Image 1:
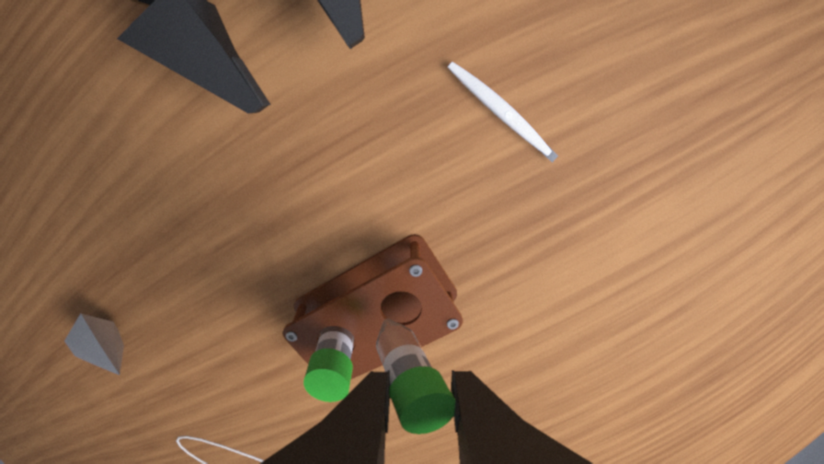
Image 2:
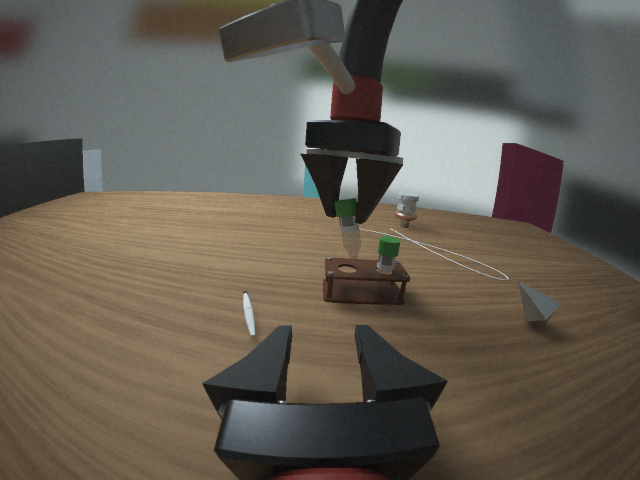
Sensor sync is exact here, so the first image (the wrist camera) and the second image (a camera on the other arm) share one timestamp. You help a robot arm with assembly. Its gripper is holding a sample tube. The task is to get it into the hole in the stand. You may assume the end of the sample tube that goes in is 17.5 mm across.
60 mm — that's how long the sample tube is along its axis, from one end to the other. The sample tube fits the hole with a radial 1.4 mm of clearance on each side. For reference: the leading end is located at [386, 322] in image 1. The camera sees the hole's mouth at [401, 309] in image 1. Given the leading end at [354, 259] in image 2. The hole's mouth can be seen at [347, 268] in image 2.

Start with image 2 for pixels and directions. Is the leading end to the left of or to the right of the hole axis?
Right

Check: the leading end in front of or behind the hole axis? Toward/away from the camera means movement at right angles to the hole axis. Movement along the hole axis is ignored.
In front

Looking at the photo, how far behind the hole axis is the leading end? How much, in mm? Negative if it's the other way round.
-2

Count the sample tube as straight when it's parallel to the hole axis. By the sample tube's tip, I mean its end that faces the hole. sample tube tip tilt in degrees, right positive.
15.2

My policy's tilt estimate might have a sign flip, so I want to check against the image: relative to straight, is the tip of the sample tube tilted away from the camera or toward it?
The tip is tilted toward the camera.
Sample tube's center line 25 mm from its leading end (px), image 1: [401, 355]
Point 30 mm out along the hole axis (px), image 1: [400, 347]
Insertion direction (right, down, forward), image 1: [-0.01, -0.39, 0.92]
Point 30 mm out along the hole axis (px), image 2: [350, 240]
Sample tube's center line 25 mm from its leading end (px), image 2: [351, 235]
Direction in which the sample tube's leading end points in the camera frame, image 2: [0.18, 0.97, 0.17]
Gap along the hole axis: 11 mm
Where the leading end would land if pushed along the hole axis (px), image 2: [353, 269]
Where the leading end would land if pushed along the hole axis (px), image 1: [387, 309]

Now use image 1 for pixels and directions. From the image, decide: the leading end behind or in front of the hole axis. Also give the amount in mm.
1 mm behind

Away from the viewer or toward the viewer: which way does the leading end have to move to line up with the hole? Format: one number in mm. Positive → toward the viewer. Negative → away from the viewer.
1
